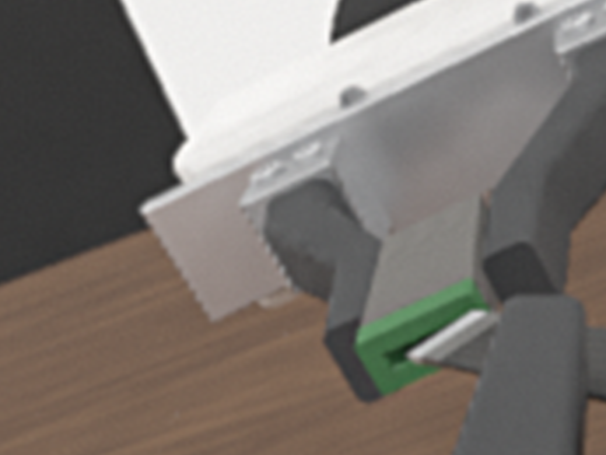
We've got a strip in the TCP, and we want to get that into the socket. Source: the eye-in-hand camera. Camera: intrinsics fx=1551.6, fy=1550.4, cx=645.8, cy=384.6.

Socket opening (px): [425, 345]
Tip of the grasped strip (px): [443, 336]
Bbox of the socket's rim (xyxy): [385, 321, 466, 368]
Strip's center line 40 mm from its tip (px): [598, 362]
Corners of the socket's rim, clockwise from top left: [385, 355], [459, 321], [466, 334], [392, 368]
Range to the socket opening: 17.7 cm
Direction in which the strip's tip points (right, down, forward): [-0.45, -0.08, 0.89]
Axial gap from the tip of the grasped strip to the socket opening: 7 mm
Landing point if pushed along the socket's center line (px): [446, 313]
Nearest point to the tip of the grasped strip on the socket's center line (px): [422, 369]
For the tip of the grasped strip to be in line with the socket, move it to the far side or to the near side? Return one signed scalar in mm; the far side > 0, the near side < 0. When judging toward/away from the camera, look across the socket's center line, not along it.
4
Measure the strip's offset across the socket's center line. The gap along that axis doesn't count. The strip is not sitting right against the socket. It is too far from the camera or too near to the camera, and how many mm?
Too near to the camera, by 4 mm.
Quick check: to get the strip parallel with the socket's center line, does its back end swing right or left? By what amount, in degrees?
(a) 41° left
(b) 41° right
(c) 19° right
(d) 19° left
d
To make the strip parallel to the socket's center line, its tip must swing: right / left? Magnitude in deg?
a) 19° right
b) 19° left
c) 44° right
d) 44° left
a
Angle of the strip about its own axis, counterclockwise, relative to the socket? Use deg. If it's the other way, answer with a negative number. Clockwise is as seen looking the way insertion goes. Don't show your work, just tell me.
1
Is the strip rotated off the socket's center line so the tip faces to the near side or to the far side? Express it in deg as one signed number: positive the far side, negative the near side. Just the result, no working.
23
